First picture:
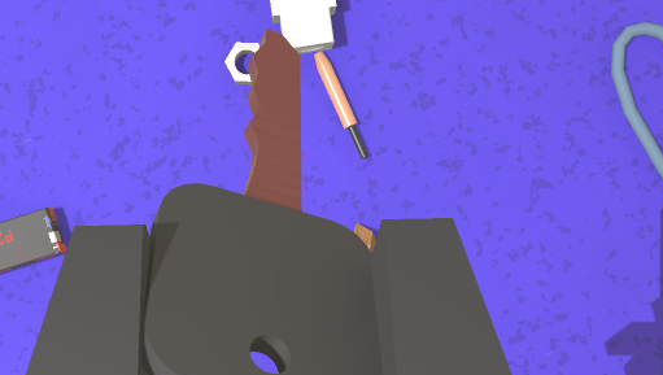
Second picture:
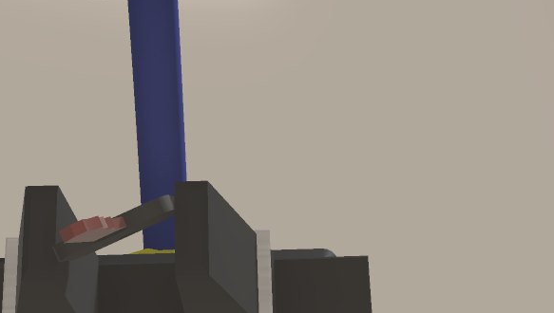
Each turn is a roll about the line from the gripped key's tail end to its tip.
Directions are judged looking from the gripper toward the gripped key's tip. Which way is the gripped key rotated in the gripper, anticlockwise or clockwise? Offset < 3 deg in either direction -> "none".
Clockwise
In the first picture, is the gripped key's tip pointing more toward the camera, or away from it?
Away
